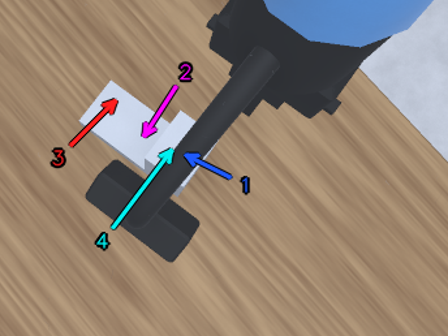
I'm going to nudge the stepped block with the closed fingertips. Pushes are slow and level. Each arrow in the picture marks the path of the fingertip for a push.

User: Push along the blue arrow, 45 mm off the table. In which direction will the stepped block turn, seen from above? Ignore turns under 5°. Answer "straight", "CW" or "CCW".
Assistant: straight

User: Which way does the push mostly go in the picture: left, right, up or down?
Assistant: left
